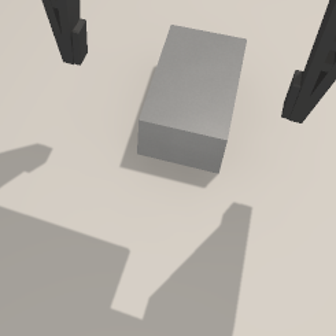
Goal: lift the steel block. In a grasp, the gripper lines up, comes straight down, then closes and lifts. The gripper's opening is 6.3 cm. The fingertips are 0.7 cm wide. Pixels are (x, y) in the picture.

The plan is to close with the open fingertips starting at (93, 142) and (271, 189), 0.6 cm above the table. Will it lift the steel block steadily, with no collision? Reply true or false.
false
